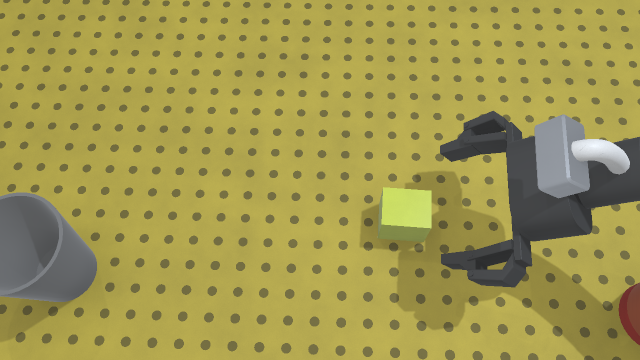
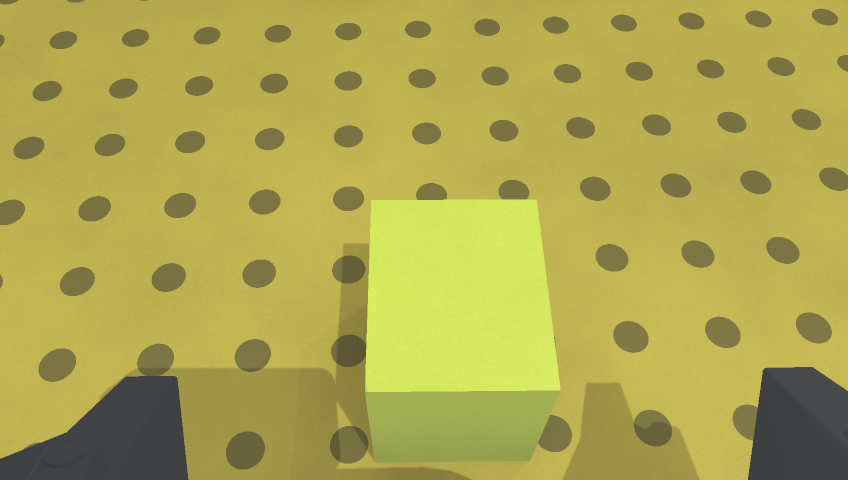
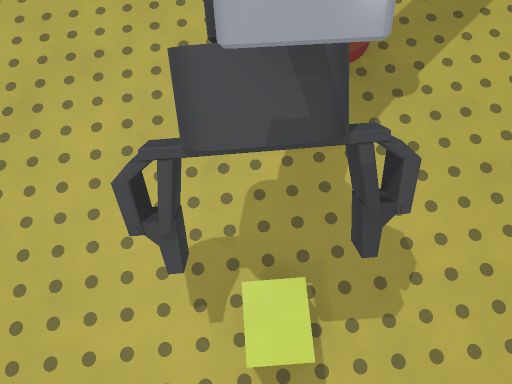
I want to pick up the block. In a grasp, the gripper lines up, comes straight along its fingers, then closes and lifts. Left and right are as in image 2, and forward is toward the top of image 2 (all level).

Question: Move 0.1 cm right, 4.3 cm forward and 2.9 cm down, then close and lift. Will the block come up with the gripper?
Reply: Yes.
